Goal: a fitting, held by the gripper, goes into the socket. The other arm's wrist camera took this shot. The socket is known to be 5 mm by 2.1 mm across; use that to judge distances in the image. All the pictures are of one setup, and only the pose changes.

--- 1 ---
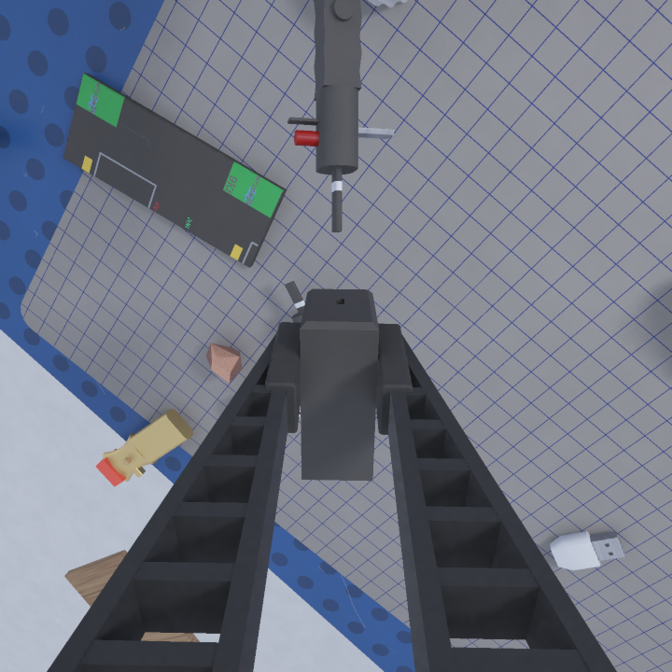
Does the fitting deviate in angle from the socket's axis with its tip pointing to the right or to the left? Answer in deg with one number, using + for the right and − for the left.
1
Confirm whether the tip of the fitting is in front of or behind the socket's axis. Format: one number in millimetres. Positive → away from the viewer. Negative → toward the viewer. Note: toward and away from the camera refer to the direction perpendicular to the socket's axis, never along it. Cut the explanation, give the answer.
0.7
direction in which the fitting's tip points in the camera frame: [0.00, 0.99, 0.11]

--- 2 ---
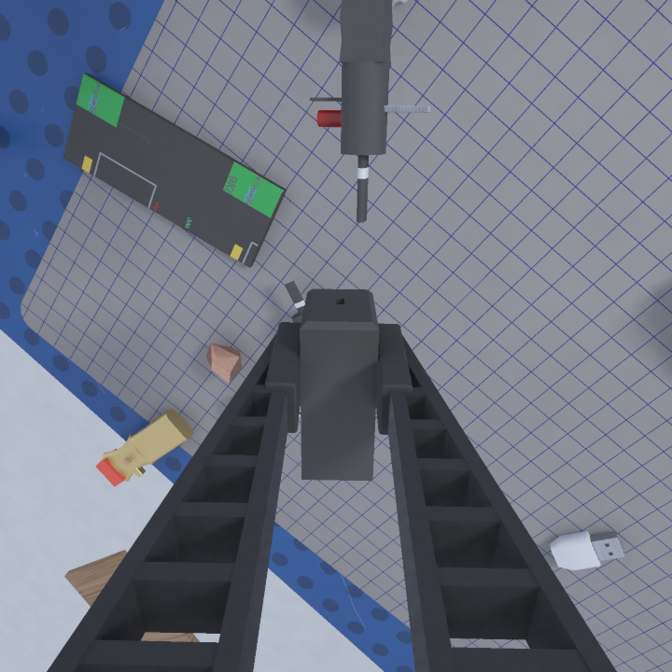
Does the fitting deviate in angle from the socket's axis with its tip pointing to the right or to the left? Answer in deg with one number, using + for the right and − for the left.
0
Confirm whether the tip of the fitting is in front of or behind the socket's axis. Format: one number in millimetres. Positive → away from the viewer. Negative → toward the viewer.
-7.0
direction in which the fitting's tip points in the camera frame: [-0.01, 0.93, 0.36]

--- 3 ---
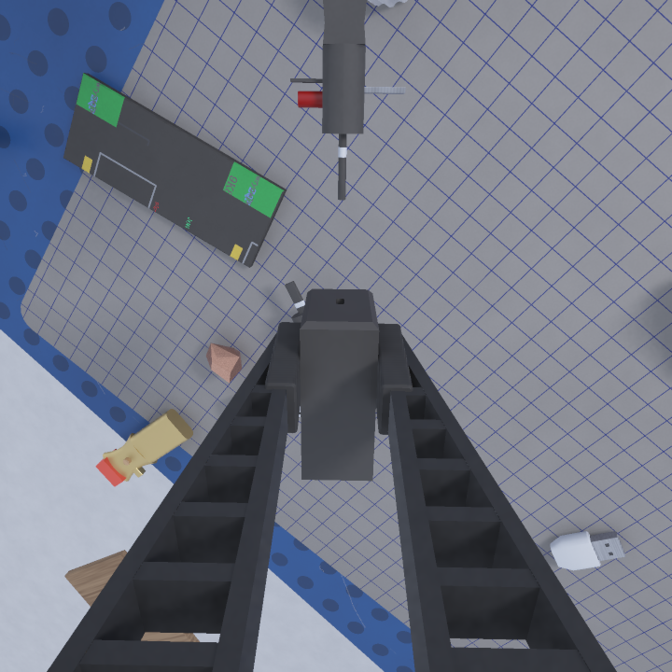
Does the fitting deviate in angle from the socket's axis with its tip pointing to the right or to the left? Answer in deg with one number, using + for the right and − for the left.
0
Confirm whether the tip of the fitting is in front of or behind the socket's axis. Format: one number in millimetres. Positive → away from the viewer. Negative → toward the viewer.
0.0
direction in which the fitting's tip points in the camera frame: [-0.01, 0.93, 0.36]

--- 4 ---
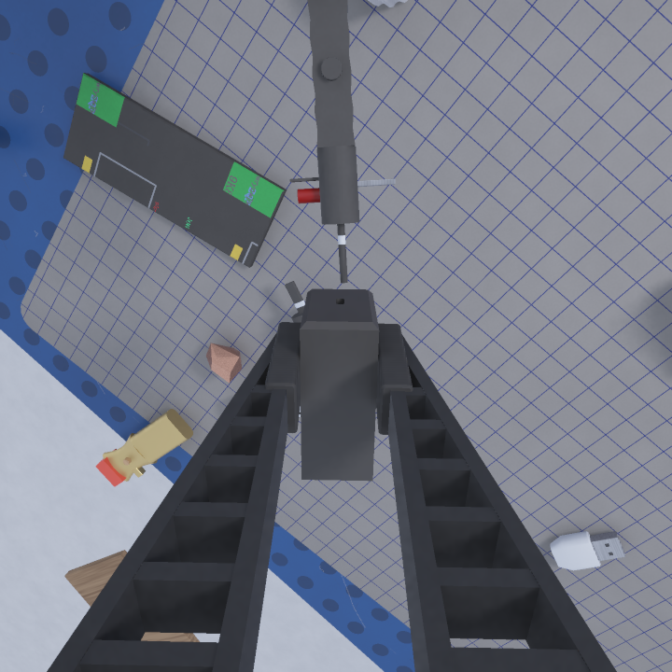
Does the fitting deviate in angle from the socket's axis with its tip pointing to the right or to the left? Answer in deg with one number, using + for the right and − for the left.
4
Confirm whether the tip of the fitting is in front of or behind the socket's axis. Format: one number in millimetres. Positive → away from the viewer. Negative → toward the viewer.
1.5
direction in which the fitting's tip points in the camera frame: [0.06, 0.97, 0.23]

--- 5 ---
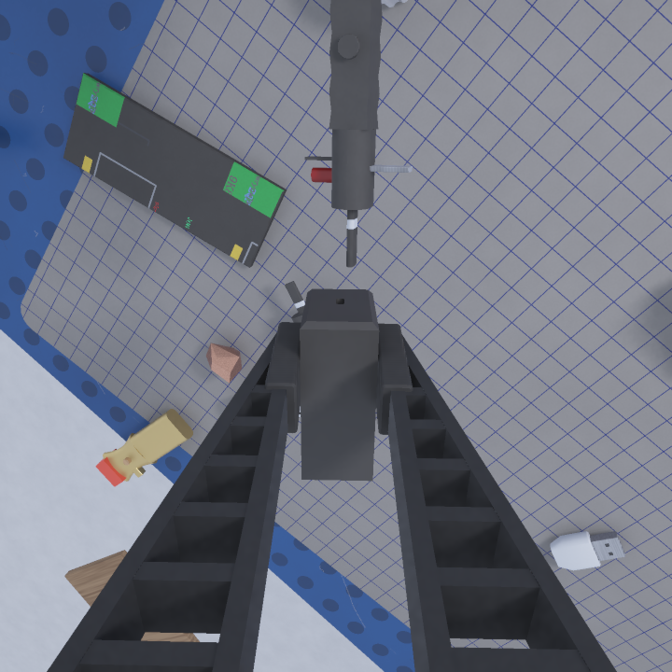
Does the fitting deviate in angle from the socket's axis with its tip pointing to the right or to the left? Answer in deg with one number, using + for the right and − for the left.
0
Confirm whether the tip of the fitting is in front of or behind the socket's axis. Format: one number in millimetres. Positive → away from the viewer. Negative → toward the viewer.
2.3
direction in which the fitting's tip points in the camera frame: [-0.01, 0.93, 0.36]

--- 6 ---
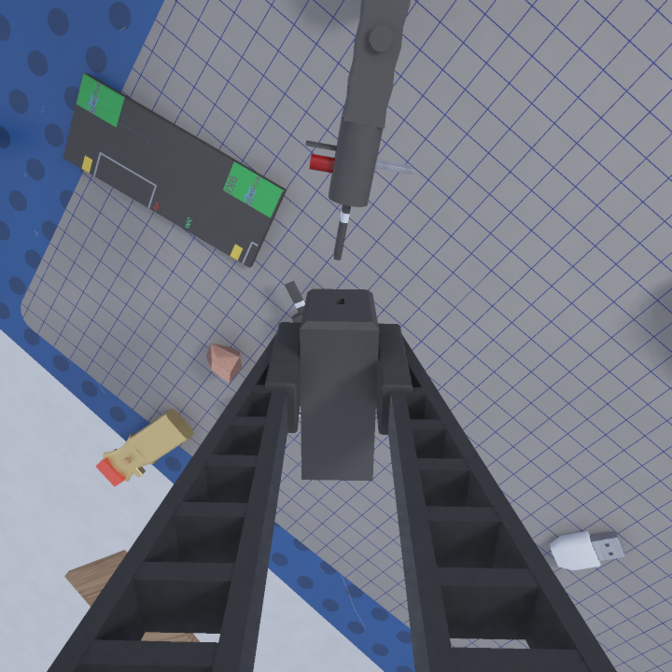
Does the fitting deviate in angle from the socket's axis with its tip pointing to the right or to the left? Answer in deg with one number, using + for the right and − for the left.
-9
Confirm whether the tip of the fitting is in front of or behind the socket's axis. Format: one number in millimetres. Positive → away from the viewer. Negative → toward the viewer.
0.9
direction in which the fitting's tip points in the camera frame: [-0.17, 0.87, 0.46]
